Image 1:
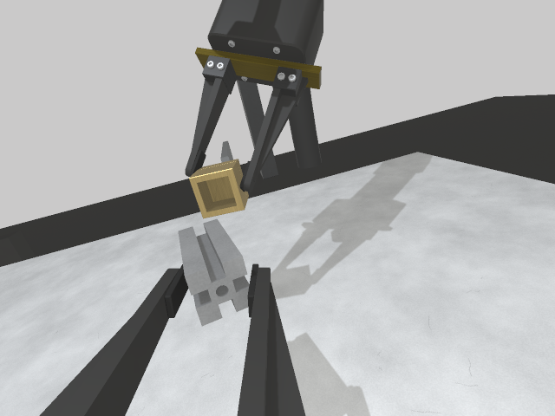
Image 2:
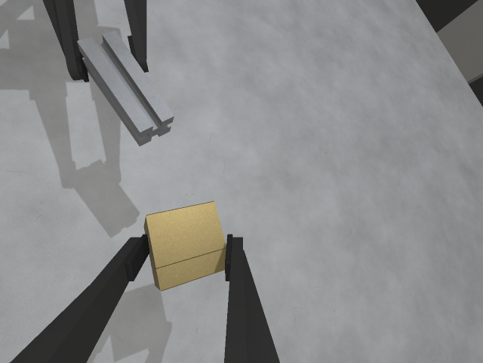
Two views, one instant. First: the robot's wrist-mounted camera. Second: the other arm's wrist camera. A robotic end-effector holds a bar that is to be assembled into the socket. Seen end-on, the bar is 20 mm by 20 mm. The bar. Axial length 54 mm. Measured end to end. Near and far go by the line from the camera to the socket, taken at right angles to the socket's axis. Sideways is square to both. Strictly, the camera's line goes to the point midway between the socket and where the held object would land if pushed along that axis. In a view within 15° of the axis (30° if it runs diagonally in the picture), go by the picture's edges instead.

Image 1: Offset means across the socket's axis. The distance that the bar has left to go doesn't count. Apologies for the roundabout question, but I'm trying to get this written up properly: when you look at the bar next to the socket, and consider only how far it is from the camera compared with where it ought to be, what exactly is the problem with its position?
It's too far from the camera
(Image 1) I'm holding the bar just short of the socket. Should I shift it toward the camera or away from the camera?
I should shift it toward the camera.
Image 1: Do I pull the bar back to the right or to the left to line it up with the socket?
left
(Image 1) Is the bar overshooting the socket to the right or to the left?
right
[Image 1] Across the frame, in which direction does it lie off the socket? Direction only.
right
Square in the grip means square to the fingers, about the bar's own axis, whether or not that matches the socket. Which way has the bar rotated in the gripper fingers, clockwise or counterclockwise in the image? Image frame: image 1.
Counterclockwise
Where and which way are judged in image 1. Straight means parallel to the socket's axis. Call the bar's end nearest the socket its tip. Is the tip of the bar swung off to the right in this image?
No.
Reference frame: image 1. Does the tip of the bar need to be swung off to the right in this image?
Yes.
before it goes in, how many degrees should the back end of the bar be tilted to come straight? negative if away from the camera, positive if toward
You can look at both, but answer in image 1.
-19°
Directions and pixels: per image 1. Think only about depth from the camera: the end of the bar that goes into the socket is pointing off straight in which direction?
Away from the camera
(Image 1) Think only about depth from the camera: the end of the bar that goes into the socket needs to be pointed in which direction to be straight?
Toward the camera
